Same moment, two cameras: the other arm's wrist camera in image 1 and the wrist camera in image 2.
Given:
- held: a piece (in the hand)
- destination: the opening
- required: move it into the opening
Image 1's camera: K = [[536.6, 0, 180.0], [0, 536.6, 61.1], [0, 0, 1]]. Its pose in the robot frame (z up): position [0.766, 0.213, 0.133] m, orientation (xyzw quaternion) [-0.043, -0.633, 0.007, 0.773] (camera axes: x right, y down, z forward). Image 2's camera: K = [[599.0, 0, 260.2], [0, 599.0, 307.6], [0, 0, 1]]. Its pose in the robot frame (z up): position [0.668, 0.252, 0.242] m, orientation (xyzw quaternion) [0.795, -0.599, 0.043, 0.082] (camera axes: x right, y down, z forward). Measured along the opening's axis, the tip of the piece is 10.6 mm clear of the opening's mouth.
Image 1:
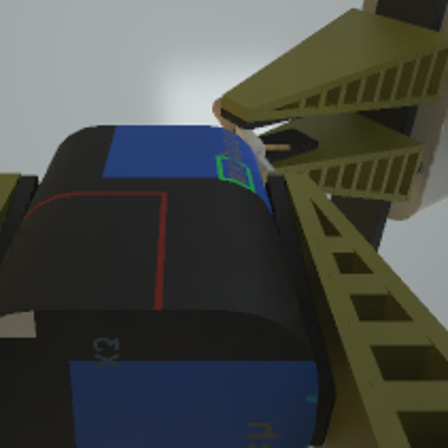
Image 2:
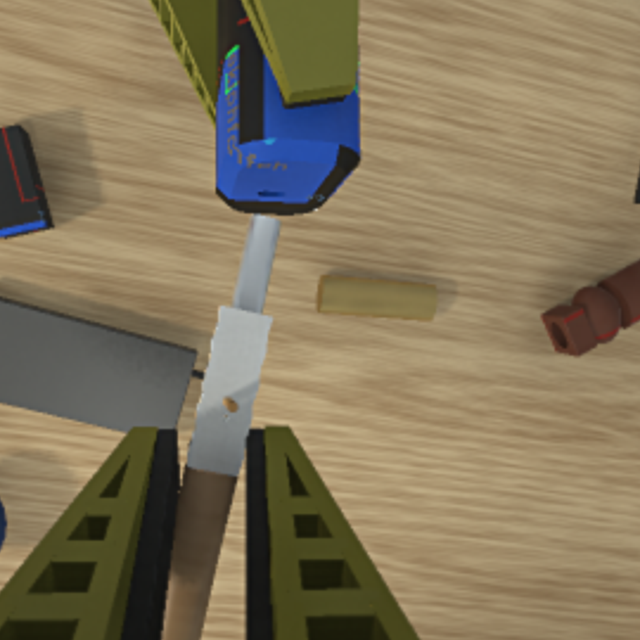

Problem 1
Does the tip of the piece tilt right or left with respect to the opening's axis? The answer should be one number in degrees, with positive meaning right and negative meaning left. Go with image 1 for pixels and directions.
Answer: +4.5

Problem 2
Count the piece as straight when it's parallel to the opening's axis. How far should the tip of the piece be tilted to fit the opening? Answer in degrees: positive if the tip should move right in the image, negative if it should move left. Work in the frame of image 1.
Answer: -4.5°

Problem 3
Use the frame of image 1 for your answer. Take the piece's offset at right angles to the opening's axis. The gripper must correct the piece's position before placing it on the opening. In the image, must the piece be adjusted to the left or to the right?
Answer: To the left

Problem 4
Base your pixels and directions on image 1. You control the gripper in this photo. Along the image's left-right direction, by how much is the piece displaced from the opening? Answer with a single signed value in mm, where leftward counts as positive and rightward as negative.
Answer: -21.1 mm

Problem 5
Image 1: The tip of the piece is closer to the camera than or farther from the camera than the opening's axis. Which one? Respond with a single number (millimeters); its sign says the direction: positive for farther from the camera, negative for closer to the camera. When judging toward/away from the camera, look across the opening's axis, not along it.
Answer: +7.0

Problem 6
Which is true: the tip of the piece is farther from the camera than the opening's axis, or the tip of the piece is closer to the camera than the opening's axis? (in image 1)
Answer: farther

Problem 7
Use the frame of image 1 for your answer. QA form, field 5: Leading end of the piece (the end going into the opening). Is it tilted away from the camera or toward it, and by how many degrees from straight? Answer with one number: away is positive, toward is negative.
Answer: -11.2°

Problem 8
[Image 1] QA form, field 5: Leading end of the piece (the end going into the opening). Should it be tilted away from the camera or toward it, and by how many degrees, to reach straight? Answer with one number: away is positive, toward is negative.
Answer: 11.2°

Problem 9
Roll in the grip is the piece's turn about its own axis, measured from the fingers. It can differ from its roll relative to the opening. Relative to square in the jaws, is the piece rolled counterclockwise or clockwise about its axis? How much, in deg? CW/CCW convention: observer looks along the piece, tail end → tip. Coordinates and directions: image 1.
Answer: clockwise, 5.8°

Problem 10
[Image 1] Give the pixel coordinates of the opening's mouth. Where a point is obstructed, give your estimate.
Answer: [145, 190]

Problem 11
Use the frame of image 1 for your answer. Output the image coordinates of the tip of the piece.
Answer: [271, 181]

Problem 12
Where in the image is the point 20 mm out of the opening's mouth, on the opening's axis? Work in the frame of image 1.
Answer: [152, 135]

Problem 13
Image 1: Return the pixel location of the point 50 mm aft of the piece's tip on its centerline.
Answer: [230, 122]

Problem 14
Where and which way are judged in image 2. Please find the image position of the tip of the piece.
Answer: [266, 218]

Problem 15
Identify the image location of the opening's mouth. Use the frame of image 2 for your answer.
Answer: [271, 194]

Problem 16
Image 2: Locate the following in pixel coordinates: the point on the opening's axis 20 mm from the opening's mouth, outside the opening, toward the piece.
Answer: [271, 313]

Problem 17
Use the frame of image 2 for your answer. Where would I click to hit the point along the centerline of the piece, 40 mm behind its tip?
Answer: [197, 536]

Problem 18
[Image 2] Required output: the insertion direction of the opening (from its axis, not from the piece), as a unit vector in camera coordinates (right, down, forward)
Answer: [0.00, -0.99, 0.13]

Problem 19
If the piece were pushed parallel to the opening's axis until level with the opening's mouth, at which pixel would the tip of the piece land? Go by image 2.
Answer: [266, 139]

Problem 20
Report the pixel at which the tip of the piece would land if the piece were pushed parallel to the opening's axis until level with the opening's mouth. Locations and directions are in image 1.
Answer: [282, 215]
